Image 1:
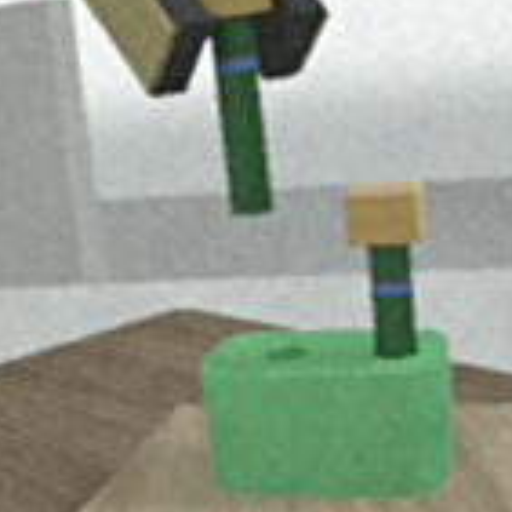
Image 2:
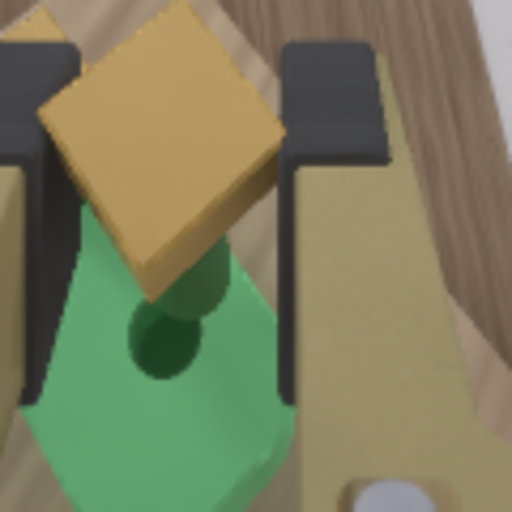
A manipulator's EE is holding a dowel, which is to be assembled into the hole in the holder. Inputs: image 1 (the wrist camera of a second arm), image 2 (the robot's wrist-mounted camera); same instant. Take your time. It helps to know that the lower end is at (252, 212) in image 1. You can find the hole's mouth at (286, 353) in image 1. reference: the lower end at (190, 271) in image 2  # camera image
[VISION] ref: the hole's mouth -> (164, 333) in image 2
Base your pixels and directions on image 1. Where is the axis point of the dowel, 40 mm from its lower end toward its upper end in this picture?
(232, 41)
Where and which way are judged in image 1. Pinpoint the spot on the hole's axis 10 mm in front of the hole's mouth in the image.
(282, 314)
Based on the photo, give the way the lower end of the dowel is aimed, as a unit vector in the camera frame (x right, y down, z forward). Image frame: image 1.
[0.12, 0.95, 0.29]
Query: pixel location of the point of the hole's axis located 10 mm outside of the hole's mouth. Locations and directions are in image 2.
(159, 319)
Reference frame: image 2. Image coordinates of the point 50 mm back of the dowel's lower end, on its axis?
(168, 149)
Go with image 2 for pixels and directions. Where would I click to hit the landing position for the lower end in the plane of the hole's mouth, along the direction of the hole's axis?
(204, 329)
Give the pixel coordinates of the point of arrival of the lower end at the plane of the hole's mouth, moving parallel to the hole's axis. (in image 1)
(267, 360)
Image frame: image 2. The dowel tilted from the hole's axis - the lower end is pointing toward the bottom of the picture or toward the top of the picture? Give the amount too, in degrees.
0°
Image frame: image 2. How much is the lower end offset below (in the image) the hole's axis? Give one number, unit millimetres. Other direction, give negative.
0
